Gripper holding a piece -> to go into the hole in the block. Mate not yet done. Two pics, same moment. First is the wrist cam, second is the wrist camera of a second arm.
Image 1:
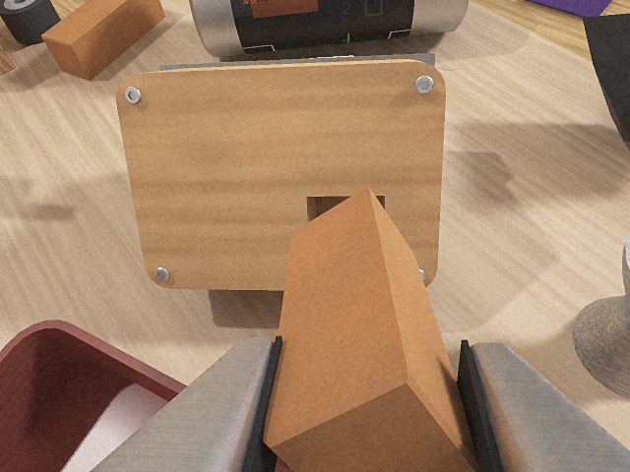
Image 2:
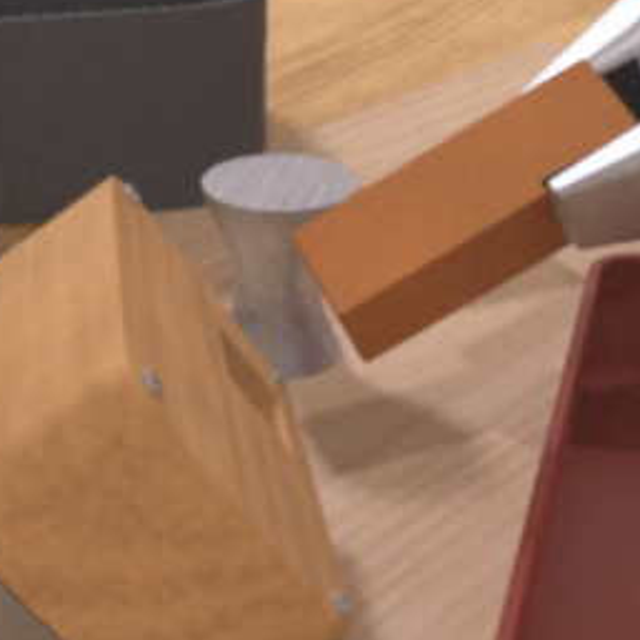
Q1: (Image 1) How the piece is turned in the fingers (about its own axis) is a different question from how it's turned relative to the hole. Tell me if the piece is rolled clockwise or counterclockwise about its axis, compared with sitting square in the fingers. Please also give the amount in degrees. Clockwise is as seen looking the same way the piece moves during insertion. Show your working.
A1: Across its tip, its midline runs from (319, 261) to (389, 221)
Square in the fingers, that would run from (313, 243) to (394, 240)
So it's rolled about 31° counterclockwise
=> counterclockwise, 31 deg
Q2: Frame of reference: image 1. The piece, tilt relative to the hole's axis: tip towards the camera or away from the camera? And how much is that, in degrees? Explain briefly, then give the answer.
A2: Tip at (353, 242)
50 mm back along its center line: (370, 394)
If it were straight, that would be at (342, 366)
The difference has a component of 25.7 px away from the camera
At about 5.7 px/mm, that's 25.7 / 5.7 = 4.5 mm
Its rear end leans asin(4.5 / 50) = 5° that way, so its tip points towards the camera
=> towards, 5 deg
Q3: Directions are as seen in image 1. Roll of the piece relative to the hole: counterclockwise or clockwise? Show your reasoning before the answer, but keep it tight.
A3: Across its tip, its midline runs from (319, 261) to (389, 221)
Matched to the hole, that would run from (313, 243) to (394, 240)
So it's rolled about 32° counterclockwise
=> counterclockwise
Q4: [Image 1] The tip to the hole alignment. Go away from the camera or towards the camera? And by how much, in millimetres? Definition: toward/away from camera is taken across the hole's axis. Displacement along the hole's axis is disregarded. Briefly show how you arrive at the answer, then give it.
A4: Image 1: tip at (353, 242), hole at (346, 232)
Image 2: tip at (327, 300), hole at (254, 387)
Let g be the gap along the axis, d the offset away from image 1's camera, and s the offset to the right in image 1
s ≈ 2.3 mm
In image 1 it looks 1.9 mm out along the axis: 0.35 g + 0.94 d - 0.02 s = 1.9
In image 2 it looks 20.5 mm out along the axis: 0.98 g + 0.07 d + 0.18 s = 20.5
Solving: g = 20.9 mm, d = -5.7 mm
=> away, 5.7 mm
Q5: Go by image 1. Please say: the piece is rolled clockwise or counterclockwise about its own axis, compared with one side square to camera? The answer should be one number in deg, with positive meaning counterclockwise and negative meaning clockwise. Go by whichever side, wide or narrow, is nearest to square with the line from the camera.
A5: +27
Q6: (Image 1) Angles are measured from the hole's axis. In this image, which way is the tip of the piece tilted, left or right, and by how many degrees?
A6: Left, 5 degrees
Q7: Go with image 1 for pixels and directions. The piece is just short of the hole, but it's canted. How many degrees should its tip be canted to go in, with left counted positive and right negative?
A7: -5°
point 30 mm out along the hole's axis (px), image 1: (339, 278)
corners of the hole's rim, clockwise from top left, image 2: (217, 323), (277, 398), (292, 453), (228, 375)
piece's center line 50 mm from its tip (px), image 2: (561, 161)
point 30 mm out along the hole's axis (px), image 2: (385, 300)
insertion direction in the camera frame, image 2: [-0.81, 0.53, 0.25]
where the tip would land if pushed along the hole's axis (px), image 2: (237, 361)
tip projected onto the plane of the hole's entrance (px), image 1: (356, 214)
